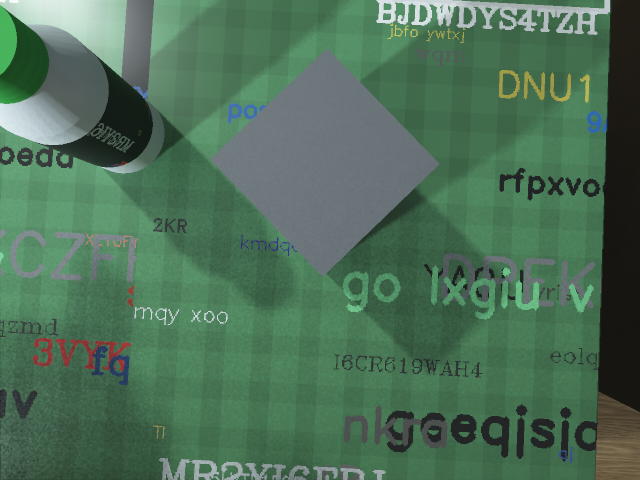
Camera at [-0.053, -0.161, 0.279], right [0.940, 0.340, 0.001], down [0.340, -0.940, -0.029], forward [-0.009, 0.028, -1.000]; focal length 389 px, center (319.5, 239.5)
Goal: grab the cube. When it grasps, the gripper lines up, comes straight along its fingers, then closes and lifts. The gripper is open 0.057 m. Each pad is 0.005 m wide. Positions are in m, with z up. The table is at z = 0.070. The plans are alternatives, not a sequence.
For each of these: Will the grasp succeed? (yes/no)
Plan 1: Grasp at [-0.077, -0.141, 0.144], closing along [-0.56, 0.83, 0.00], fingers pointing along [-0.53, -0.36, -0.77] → no
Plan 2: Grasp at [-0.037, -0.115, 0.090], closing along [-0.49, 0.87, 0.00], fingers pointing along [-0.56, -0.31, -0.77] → no
